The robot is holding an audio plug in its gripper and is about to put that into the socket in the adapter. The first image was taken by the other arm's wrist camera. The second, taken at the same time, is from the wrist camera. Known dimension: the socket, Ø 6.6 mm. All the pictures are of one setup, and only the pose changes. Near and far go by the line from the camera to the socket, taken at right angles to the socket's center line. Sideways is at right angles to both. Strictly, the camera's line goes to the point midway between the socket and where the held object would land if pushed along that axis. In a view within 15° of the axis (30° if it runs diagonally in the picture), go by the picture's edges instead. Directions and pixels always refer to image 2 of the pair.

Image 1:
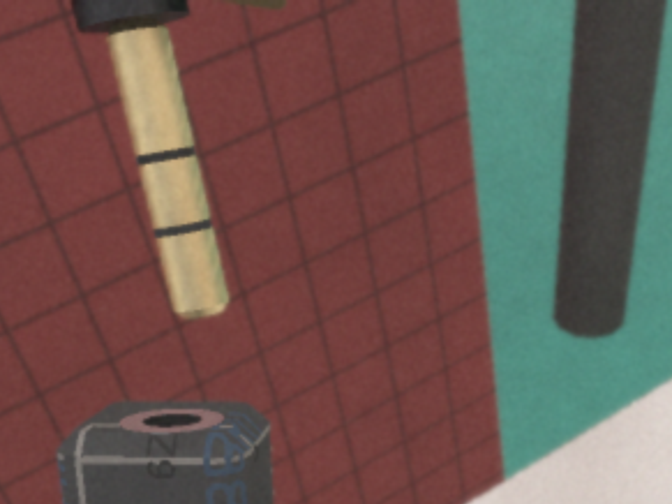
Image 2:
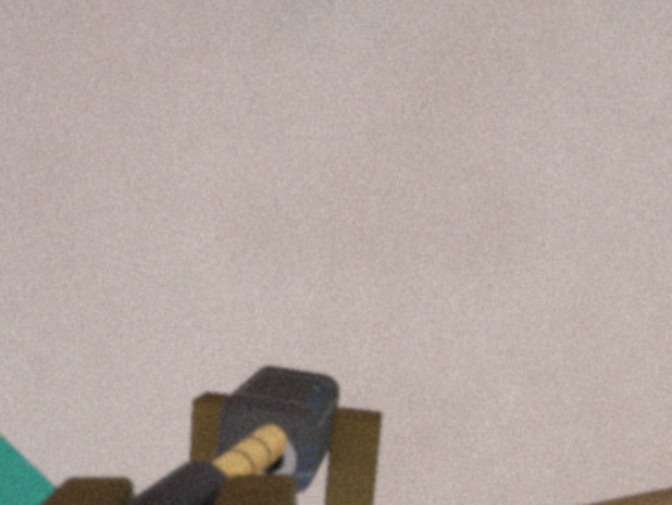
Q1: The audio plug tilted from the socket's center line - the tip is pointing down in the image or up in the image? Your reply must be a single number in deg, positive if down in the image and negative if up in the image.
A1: -1
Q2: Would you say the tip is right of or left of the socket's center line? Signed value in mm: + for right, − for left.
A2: +3.4
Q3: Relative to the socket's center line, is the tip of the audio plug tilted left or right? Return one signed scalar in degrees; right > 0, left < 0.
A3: +9
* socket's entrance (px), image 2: x=268, y=458
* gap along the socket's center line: 10.6 mm

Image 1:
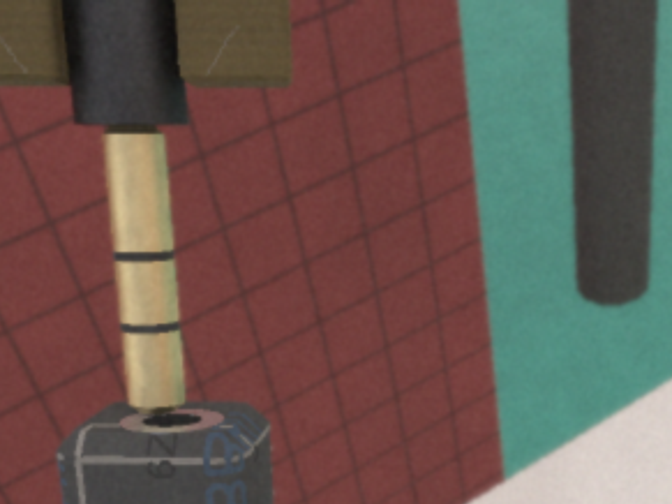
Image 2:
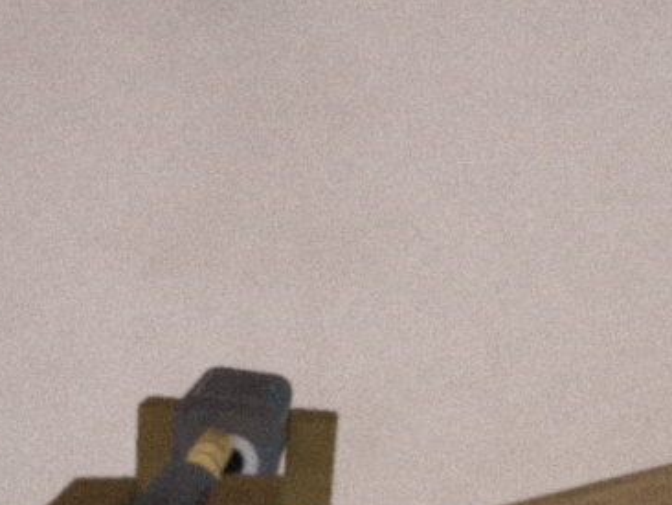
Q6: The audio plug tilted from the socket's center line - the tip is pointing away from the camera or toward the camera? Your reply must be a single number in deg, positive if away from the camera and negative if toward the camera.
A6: 0
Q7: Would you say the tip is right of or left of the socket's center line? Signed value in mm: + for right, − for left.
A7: -3.8
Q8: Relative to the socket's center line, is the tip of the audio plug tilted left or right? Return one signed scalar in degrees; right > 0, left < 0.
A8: 0
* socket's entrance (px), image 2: x=228, y=462
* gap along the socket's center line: 0.4 mm

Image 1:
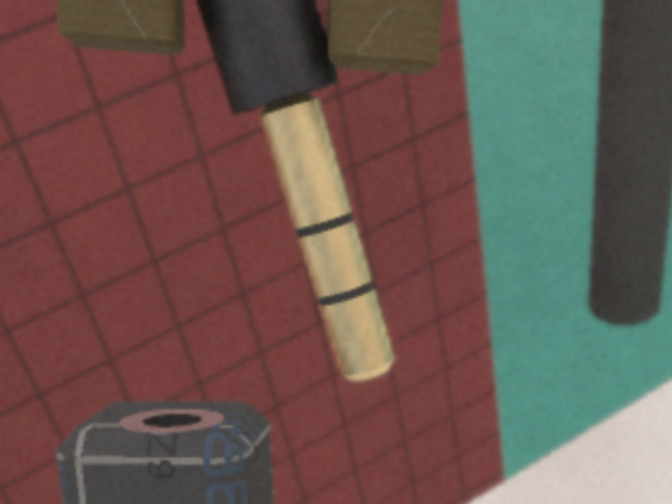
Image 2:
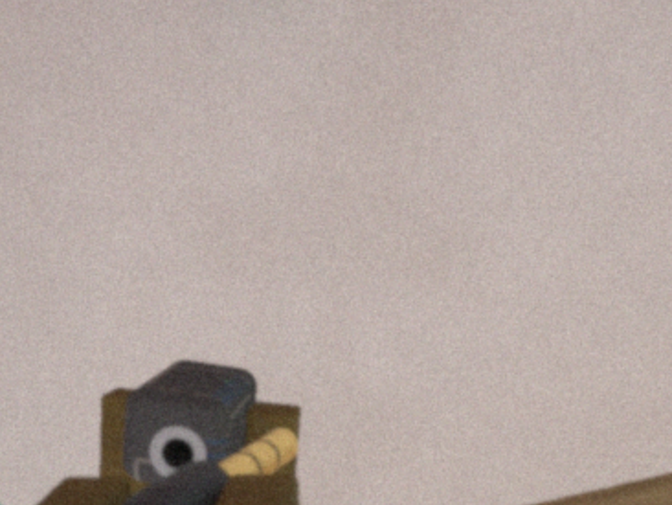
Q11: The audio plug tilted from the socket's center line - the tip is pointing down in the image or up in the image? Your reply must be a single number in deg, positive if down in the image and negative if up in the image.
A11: -1
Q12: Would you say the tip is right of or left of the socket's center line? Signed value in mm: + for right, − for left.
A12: +22.1
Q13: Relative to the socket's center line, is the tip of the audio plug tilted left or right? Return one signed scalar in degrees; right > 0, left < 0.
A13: +16
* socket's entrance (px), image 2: x=177, y=454
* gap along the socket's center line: 4.0 mm

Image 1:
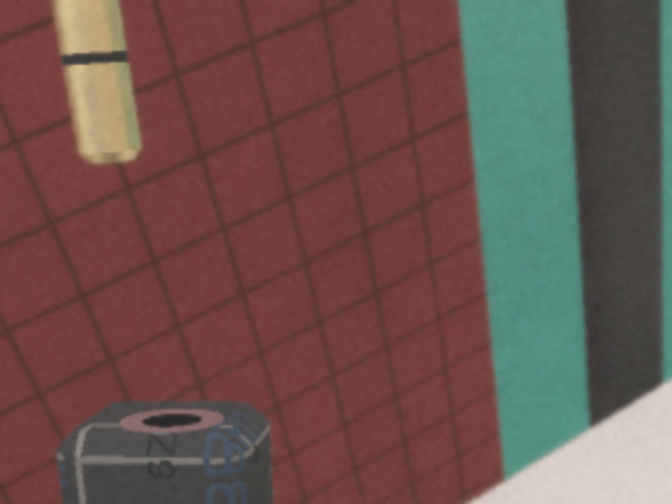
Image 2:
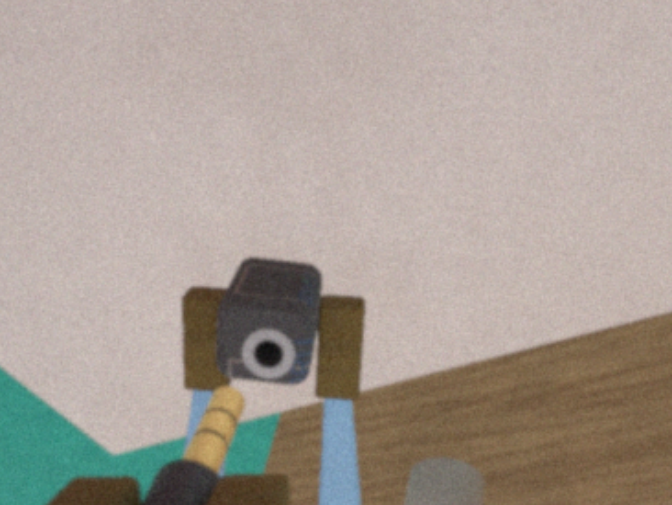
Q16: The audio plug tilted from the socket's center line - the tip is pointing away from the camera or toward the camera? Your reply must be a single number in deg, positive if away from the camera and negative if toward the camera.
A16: -5
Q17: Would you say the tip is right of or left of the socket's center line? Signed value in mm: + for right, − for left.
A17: -4.5
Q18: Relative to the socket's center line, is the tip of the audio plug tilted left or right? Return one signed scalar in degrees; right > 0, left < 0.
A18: +2
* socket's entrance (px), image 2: x=268, y=354
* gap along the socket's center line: 26.9 mm

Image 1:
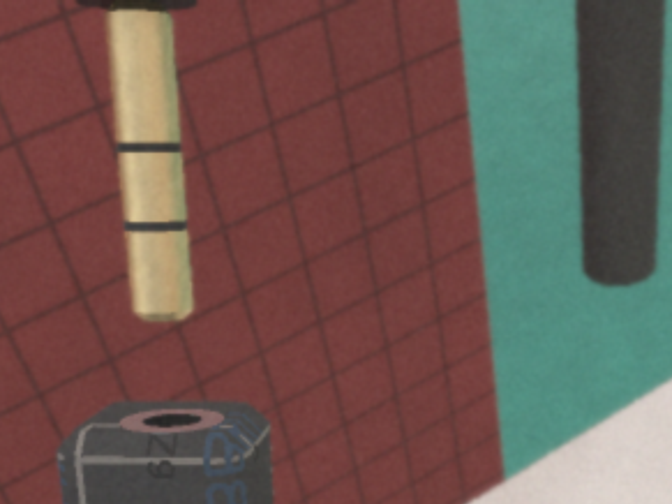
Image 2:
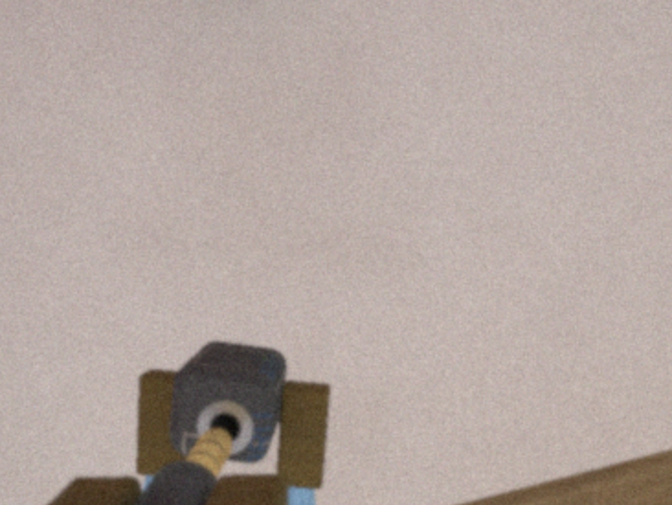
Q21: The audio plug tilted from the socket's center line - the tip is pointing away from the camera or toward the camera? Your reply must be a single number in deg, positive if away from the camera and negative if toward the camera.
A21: 0
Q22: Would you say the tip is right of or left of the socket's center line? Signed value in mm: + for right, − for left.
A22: 0.0
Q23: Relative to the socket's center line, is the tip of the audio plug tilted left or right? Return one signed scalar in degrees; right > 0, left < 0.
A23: 0
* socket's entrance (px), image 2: x=225, y=428
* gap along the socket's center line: 11.1 mm

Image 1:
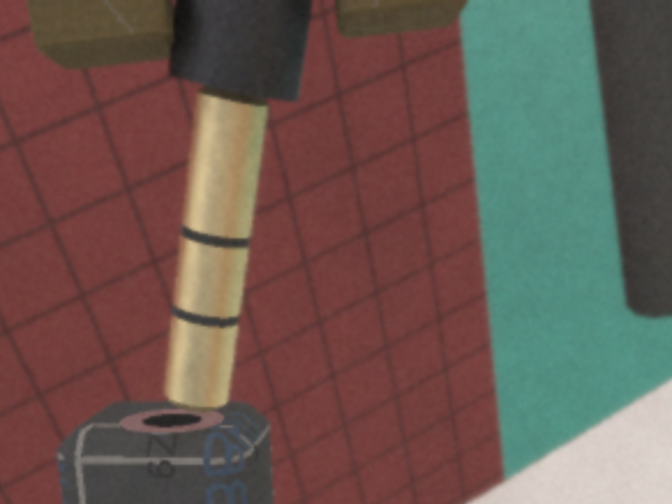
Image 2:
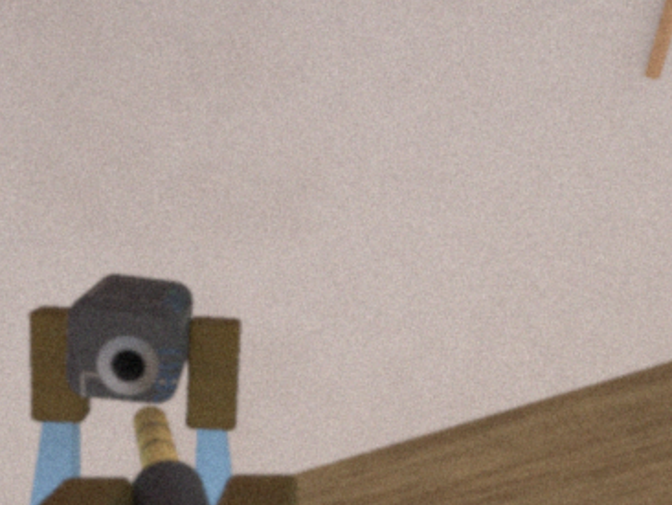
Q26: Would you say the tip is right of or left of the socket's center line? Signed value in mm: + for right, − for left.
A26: +7.8
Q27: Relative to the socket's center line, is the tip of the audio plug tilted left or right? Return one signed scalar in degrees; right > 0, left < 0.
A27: -13
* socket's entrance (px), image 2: x=128, y=365
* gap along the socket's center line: 3.8 mm
